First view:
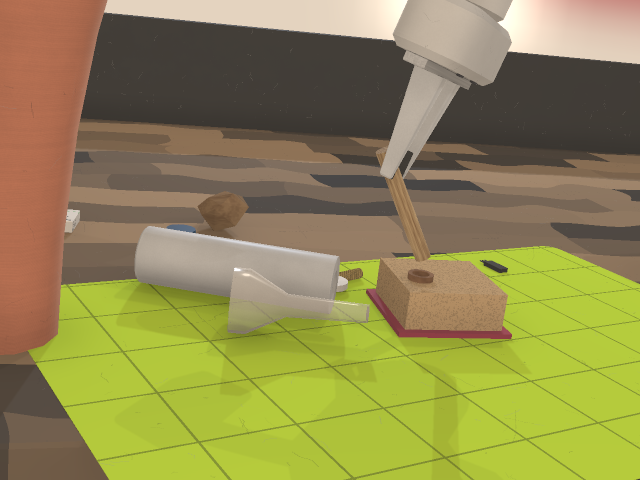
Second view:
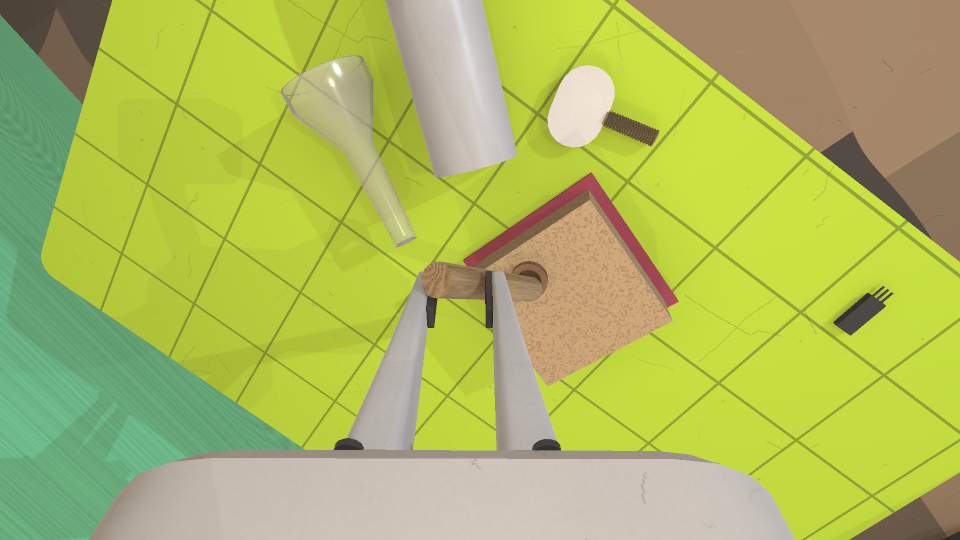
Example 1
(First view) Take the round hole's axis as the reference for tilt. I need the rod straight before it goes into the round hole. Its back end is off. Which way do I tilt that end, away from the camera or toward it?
Away from the camera.

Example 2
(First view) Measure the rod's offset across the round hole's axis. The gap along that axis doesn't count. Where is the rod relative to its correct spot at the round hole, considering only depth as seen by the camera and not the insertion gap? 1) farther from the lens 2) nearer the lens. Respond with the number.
1

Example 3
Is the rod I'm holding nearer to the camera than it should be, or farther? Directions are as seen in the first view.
It's farther than it should be.

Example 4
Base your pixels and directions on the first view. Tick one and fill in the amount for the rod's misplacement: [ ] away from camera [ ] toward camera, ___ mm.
Away from camera, 2 mm

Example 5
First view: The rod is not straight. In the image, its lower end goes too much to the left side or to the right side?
right

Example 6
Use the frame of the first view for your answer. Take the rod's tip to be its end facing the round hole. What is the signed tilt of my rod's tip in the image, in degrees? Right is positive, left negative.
26°
